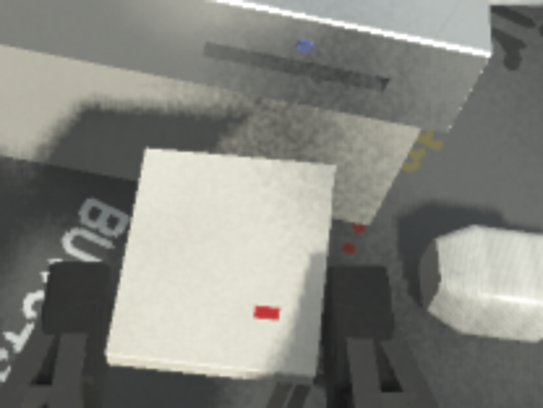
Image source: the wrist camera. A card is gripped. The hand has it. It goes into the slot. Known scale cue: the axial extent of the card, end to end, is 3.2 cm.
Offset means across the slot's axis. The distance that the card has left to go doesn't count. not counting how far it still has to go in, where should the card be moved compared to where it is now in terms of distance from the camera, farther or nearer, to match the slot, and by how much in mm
nearer, 4 mm
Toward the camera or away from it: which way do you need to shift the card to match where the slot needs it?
Toward
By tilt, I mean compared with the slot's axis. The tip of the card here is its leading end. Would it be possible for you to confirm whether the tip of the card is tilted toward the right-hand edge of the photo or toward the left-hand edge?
It is tilted toward the right-hand edge.
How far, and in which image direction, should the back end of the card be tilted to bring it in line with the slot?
3° to the right
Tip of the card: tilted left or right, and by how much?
Right by 3°
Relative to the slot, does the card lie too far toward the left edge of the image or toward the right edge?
It lies too far toward the left edge.
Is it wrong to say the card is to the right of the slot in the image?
Yes
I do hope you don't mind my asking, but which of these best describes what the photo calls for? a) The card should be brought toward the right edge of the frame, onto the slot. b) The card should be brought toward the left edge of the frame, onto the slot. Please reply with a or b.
a
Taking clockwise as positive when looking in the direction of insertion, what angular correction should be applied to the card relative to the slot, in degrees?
13°
